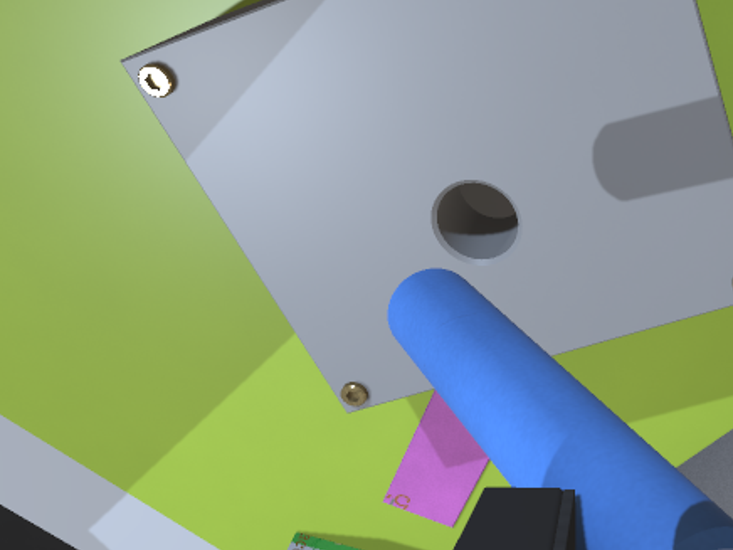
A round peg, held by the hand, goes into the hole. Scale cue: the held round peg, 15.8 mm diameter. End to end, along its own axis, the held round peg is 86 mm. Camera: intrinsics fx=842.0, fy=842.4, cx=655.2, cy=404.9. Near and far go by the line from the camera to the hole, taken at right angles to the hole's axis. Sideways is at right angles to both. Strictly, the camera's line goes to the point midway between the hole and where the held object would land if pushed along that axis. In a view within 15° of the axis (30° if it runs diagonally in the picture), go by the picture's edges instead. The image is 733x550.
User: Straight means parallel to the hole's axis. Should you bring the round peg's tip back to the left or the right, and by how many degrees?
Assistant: The right, 24°

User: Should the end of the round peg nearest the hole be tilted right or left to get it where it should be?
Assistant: right

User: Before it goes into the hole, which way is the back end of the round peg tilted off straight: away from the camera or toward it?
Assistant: The back end is tilted 20° toward the camera.

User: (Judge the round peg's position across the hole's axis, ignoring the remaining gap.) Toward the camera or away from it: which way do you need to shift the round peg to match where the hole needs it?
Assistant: Away
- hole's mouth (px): (476, 224)
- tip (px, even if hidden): (430, 309)
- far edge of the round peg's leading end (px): (421, 342)
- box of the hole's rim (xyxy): [435, 184, 517, 261]
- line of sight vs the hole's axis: 25°
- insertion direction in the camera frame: [0.00, -0.57, 0.82]
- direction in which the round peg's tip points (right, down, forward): [-0.52, -0.42, 0.75]
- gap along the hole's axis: 47.8 mm
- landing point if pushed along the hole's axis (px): (477, 207)
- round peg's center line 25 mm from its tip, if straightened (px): (394, 388)
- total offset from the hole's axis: 4.1 mm
